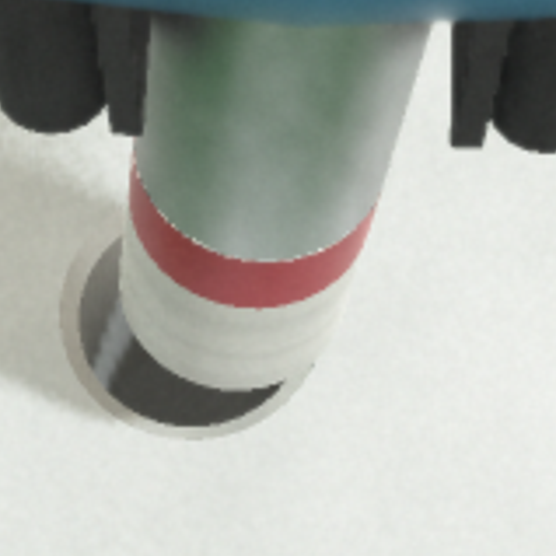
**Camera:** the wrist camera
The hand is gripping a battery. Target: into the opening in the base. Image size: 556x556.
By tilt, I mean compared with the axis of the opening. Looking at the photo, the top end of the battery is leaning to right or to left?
right

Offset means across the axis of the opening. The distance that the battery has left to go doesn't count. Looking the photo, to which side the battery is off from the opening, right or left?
Right

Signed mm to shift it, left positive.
2.6 mm

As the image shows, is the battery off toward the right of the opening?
Yes

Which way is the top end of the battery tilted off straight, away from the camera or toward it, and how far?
Away from the camera, 5 degrees

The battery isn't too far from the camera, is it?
No, it isn't.
